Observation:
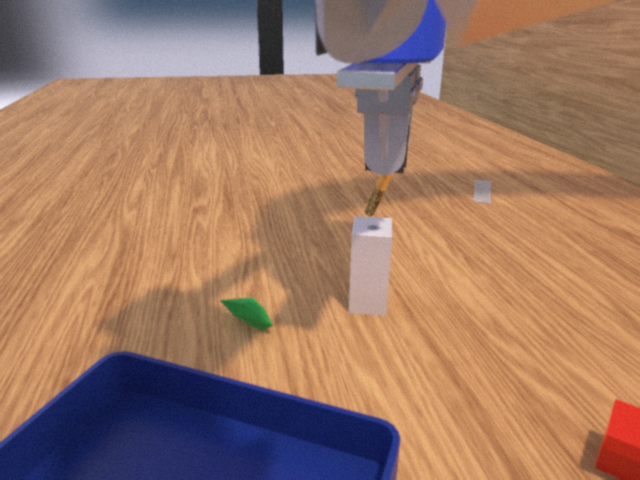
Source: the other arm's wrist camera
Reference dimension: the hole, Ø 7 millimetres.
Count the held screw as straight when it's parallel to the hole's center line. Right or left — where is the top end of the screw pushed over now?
It is pushed over to the right.
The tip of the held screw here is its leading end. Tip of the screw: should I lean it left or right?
Right.
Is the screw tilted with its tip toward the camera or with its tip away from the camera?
It's tilted 24° with its tip away from the camera.
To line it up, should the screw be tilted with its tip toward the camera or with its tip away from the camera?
Tilt it 24° with its tip toward the camera.
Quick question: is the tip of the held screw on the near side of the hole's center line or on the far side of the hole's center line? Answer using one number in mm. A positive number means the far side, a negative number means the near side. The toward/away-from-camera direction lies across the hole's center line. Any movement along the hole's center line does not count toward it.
5.4
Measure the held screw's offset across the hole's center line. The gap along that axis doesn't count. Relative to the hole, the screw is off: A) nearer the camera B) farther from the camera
B
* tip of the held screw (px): [369, 212]
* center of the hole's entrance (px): [373, 227]
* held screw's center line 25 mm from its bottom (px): [384, 180]
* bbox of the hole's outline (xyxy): [366, 225, 379, 230]
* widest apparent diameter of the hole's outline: 13 px
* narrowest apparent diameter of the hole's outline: 5 px
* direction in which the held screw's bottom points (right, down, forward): [-0.23, 0.62, 0.75]
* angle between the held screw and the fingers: 29 degrees
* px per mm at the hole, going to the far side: 0.7
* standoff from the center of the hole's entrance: 6.5 mm
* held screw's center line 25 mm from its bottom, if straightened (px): [371, 168]
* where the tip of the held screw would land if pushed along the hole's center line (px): [368, 223]
